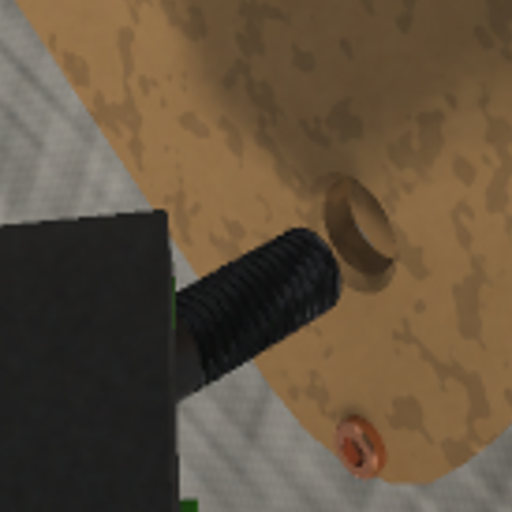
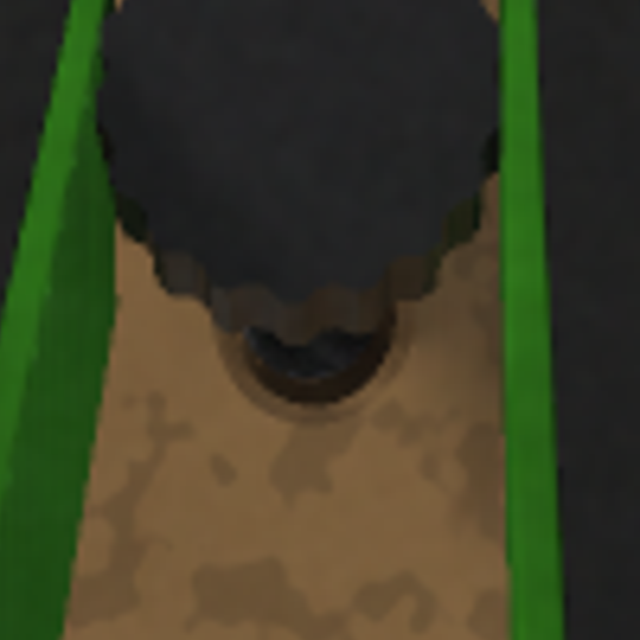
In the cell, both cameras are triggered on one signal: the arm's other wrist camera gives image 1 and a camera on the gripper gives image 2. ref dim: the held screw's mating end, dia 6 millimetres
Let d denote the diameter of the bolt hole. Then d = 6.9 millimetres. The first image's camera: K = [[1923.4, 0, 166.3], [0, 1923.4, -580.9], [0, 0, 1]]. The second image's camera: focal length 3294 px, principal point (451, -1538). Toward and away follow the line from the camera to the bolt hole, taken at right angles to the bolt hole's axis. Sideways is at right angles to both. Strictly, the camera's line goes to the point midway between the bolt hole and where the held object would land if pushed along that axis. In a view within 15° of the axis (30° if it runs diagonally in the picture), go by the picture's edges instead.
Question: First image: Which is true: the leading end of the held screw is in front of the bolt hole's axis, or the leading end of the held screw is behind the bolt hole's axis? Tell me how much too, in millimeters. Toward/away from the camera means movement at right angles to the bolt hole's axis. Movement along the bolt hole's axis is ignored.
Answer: In front, 0.9 mm
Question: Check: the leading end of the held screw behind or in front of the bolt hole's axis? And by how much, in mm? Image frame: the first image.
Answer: In front, 0.9 mm
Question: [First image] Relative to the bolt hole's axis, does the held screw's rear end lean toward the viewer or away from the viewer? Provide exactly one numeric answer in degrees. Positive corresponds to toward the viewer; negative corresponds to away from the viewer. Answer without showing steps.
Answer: 2
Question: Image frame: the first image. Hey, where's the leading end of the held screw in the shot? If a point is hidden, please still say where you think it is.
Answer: (312, 268)
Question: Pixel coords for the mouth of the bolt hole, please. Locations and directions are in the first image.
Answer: (350, 232)
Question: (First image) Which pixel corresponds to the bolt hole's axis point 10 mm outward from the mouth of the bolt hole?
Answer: (255, 289)
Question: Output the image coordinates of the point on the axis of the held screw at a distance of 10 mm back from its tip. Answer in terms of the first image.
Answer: (212, 326)
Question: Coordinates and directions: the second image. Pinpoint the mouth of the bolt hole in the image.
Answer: (315, 309)
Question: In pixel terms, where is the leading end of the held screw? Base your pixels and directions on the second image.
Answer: (309, 302)
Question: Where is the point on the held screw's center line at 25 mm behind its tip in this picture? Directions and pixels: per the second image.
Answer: (301, 111)
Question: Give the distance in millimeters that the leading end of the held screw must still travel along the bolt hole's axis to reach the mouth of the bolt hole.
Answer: 5.4 mm
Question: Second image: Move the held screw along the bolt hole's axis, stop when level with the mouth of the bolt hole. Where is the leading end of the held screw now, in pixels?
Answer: (313, 339)
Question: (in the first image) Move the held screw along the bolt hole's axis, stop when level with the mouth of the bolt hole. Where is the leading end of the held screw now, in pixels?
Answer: (362, 237)
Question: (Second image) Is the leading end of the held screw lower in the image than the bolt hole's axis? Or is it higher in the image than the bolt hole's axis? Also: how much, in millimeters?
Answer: Lower, 1.1 mm
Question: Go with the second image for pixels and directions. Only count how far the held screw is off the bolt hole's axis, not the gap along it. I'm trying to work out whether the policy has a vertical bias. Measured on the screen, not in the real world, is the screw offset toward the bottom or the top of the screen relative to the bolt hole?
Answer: Bottom
